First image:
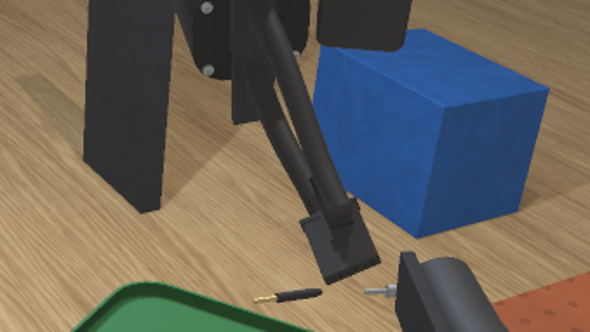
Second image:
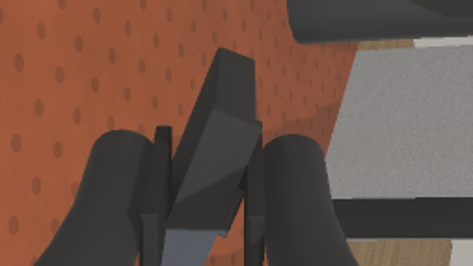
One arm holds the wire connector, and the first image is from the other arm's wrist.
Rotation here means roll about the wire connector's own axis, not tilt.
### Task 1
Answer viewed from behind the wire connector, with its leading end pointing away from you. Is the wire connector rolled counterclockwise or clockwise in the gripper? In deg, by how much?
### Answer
clockwise, 20°

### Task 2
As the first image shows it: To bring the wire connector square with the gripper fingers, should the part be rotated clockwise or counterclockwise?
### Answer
clockwise

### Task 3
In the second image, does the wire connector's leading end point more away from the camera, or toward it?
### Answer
away

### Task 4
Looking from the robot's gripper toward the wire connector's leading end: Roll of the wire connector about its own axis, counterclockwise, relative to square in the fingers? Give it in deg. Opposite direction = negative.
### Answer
-20

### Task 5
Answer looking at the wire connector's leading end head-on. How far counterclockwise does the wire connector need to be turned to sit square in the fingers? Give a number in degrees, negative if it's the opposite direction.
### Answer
-20

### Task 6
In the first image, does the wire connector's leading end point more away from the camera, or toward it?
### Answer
toward
